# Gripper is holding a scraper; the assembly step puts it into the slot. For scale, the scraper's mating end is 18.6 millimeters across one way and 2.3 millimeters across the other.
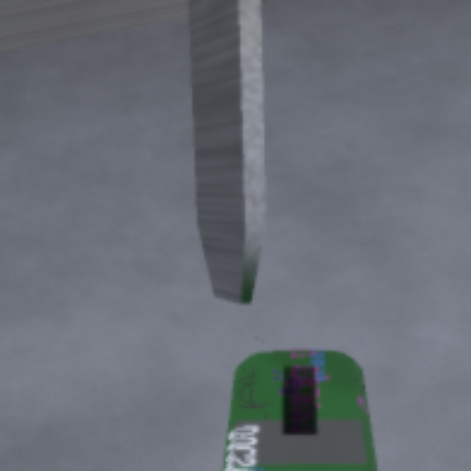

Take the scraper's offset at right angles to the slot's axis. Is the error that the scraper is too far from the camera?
Yes
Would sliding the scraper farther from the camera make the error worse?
Yes
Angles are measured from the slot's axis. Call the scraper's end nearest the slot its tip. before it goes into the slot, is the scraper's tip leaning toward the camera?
yes
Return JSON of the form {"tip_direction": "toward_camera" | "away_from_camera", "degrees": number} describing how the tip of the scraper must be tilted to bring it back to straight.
{"tip_direction": "away_from_camera", "degrees": 11}
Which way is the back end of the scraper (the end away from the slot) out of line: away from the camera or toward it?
Away from the camera
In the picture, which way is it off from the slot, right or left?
left
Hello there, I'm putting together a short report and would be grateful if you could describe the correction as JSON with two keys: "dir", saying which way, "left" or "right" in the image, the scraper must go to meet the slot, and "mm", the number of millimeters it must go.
{"dir": "right", "mm": 7.0}
